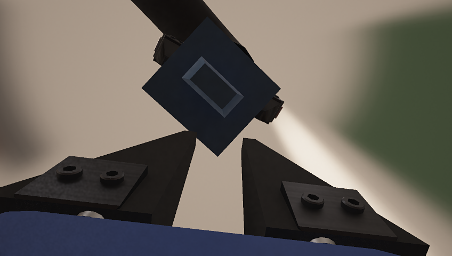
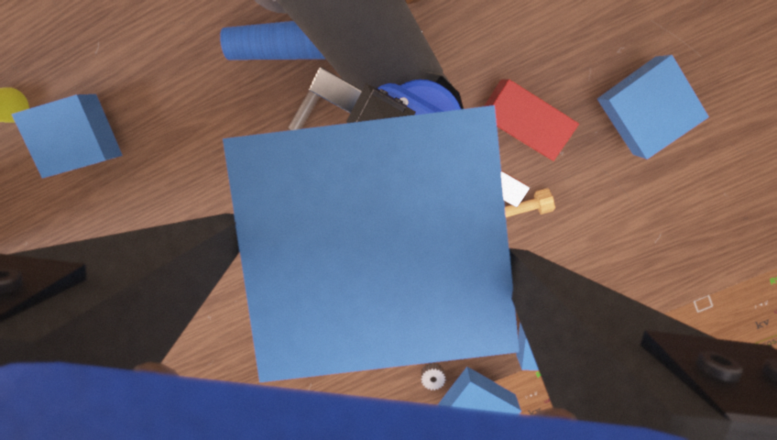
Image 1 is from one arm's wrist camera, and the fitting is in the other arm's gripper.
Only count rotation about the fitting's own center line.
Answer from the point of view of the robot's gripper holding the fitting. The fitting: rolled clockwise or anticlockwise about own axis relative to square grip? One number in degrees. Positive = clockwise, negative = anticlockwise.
-14
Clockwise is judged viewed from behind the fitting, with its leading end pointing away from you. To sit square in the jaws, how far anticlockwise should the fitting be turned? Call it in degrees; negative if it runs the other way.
-14
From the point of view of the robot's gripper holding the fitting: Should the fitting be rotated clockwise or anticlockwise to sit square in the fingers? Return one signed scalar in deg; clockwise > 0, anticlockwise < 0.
14
